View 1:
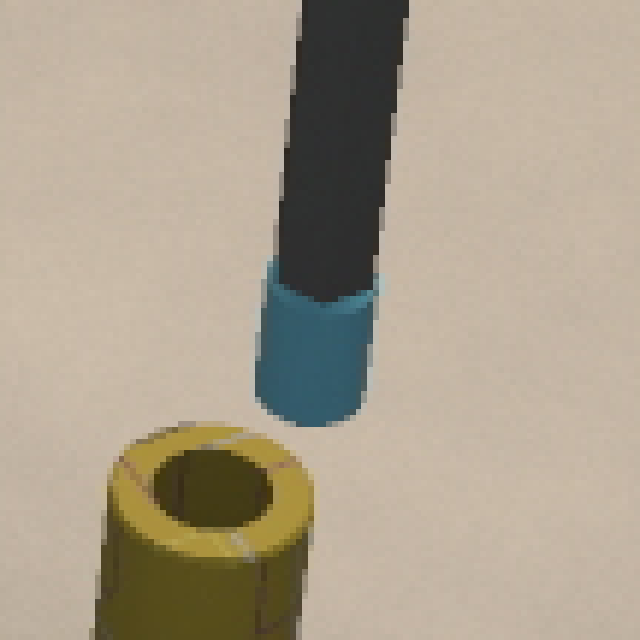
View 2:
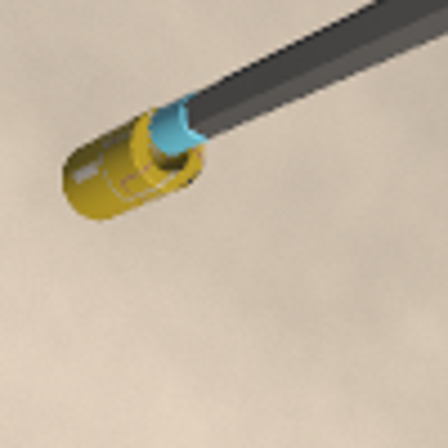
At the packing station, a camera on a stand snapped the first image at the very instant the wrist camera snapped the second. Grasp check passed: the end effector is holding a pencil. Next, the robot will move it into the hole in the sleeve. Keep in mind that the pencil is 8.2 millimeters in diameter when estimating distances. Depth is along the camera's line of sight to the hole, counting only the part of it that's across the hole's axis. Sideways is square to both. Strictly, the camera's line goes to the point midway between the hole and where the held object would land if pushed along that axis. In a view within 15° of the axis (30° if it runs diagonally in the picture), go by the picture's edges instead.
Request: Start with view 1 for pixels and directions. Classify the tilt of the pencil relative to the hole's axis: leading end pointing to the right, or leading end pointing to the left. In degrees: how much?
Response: 0°
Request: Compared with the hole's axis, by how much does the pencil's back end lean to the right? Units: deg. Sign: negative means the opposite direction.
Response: 0
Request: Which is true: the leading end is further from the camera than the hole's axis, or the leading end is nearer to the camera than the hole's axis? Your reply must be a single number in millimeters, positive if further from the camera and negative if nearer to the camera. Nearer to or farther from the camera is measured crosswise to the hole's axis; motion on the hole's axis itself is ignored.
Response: 0
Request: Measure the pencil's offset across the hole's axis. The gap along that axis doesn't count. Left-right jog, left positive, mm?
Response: 6 mm
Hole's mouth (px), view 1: [212, 489]
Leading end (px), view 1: [308, 398]
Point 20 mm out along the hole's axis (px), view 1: [235, 286]
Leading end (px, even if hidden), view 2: [166, 132]
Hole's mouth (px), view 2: [169, 148]
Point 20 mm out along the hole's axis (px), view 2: [227, 120]
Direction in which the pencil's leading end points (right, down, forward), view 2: [-0.47, 0.03, 0.88]
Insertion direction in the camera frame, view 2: [-0.46, 0.04, 0.89]
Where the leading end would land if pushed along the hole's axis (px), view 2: [139, 146]
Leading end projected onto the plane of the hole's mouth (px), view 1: [295, 501]
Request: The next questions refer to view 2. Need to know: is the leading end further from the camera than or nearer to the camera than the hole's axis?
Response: Nearer
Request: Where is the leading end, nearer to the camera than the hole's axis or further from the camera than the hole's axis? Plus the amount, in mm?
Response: Nearer, 6 mm
